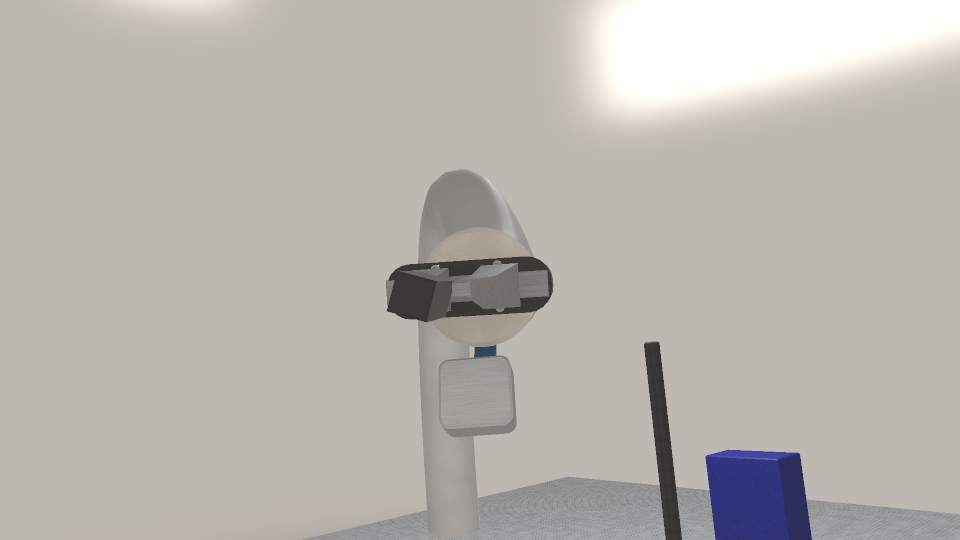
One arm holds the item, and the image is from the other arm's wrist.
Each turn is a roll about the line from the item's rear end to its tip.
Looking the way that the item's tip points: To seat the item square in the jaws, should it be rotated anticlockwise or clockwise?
Clockwise

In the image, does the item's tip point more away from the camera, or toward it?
Toward

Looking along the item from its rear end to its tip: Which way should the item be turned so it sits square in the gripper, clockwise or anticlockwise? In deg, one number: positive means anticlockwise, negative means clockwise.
-18
